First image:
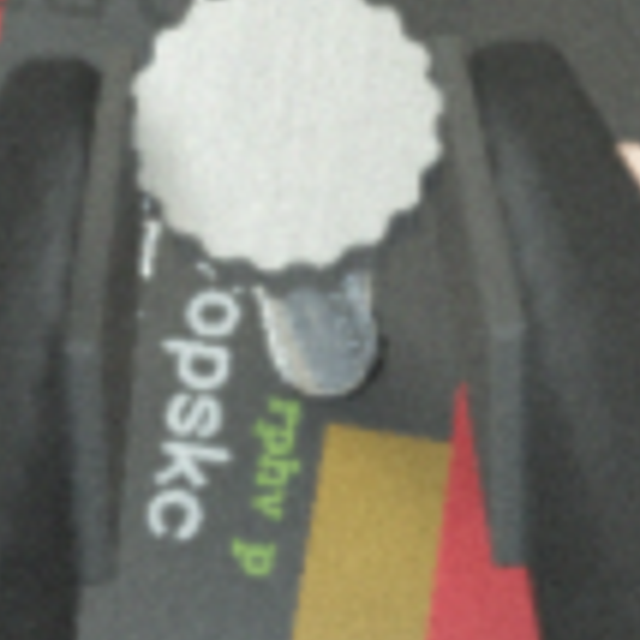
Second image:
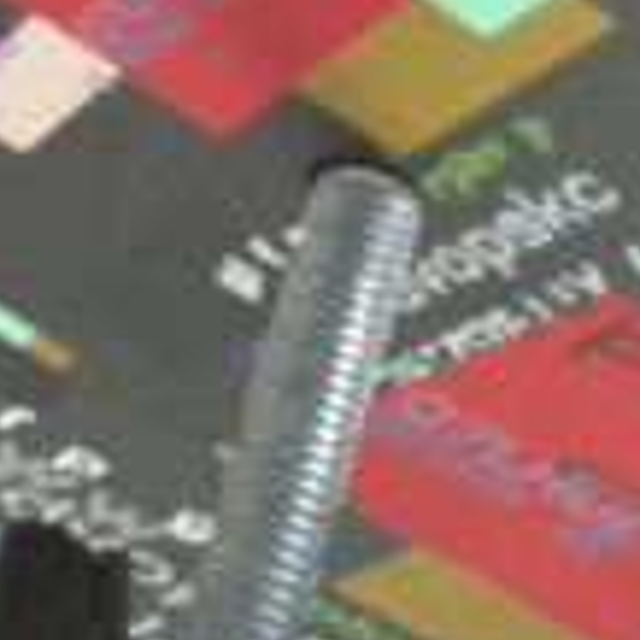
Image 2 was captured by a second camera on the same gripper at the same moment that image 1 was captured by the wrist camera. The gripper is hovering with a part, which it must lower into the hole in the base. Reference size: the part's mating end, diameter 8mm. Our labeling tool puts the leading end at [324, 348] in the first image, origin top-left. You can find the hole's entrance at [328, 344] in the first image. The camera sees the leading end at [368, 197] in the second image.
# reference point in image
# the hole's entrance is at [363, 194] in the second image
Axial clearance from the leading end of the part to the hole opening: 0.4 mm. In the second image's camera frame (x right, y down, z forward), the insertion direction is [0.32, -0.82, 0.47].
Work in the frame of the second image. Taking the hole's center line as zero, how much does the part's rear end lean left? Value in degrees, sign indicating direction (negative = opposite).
-3

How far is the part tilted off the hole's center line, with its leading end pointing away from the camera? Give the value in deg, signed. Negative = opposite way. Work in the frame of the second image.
-1
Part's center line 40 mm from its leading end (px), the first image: [290, 152]
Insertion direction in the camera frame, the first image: [0.01, 0.52, 0.85]
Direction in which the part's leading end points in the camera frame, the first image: [0.06, 0.52, 0.85]
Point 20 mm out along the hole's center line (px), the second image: [277, 425]
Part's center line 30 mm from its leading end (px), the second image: [258, 567]
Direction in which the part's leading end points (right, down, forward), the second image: [0.27, -0.84, 0.46]
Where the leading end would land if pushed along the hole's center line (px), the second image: [370, 193]
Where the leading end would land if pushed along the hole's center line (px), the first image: [324, 349]

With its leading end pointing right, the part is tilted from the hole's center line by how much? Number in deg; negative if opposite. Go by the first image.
+3

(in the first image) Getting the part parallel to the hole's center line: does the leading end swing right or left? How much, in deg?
Left, 3°
